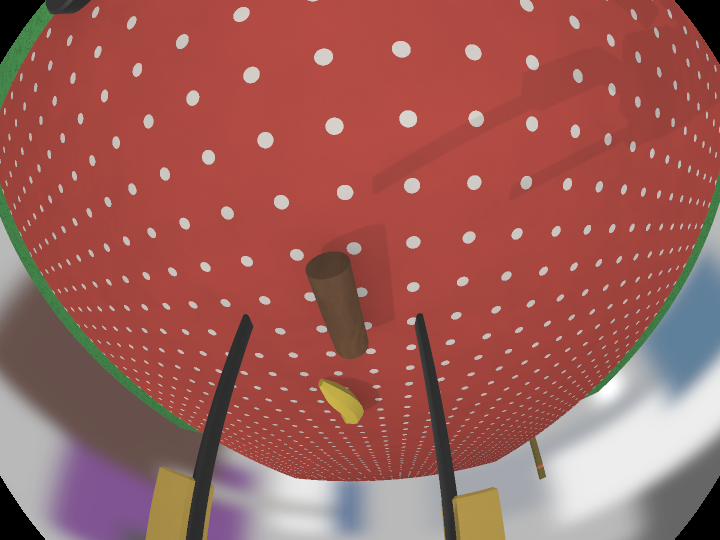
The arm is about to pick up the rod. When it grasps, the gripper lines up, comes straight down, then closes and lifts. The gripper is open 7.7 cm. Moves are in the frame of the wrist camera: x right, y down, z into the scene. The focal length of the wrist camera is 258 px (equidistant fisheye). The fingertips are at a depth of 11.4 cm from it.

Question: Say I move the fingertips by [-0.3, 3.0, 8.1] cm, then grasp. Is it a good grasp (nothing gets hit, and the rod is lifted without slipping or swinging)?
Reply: Yes.

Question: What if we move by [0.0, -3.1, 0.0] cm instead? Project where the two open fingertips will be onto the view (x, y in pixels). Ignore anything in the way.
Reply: [250, 255] and [415, 250]

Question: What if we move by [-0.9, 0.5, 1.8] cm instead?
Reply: [250, 323] and [391, 323]
